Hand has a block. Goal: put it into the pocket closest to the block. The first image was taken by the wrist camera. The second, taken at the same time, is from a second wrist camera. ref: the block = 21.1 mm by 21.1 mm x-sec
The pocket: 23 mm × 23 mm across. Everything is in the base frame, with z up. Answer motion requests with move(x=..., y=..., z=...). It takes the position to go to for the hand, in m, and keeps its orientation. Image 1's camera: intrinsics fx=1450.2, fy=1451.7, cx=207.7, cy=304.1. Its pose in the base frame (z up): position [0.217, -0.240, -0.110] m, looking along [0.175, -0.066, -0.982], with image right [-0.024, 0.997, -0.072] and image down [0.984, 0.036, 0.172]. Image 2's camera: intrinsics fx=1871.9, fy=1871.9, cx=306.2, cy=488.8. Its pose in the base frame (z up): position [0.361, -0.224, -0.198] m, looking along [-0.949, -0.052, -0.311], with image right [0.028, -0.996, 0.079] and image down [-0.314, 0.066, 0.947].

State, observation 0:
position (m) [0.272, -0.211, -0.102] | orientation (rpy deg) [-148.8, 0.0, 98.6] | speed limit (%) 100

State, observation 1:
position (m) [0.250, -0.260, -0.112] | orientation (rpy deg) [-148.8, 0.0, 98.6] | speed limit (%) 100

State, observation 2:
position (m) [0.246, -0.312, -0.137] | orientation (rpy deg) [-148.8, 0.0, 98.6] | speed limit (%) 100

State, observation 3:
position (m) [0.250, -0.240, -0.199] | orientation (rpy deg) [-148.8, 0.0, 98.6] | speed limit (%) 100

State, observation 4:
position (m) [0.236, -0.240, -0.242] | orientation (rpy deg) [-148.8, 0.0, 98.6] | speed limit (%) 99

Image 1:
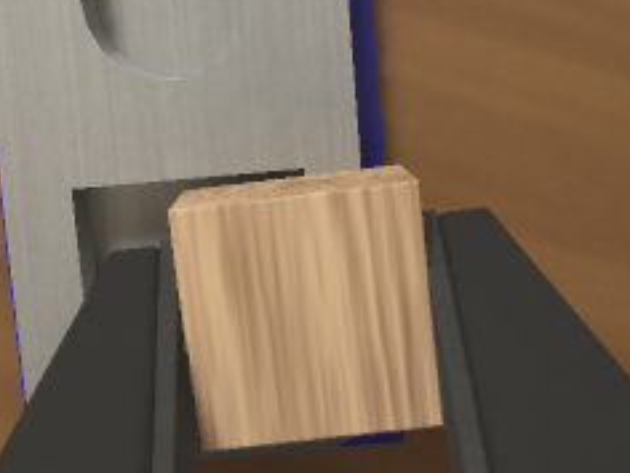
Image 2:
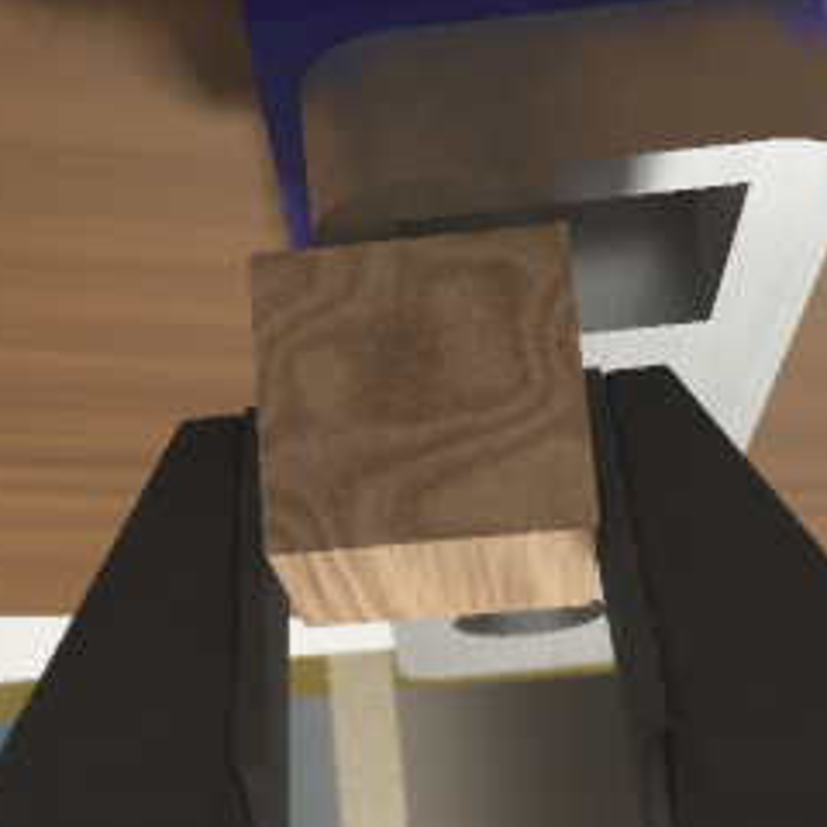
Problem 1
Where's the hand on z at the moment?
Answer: -0.242
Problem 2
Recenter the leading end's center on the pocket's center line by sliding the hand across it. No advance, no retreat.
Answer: move(x=0.237, y=-0.250, z=-0.242)
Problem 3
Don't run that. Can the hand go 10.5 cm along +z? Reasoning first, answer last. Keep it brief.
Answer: Now at [0.236, -0.240, -0.242]
Move by [0.000, 0.000, 0.105]
x: 0.236 + 0.000 = 0.236
y: -0.240 + 0.000 = -0.240
z: -0.242 + 0.105 = -0.137
Answer: move(x=0.236, y=-0.240, z=-0.137)
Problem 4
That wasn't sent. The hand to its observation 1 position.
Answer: move(x=0.250, y=-0.260, z=-0.112)
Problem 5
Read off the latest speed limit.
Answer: 99%
